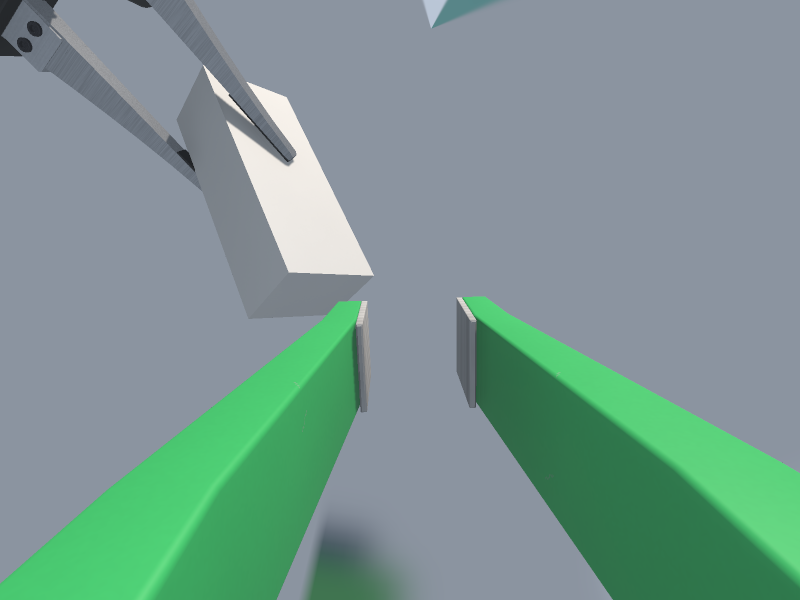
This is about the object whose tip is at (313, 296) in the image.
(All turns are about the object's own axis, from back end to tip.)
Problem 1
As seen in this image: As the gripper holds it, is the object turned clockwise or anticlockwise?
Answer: anticlockwise

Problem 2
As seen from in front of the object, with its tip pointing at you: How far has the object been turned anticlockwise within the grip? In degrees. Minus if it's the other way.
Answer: +13

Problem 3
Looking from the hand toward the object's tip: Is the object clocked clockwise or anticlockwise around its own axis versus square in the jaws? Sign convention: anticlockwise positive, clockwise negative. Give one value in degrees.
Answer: -13

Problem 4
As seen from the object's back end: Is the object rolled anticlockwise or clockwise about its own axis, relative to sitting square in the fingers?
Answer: clockwise
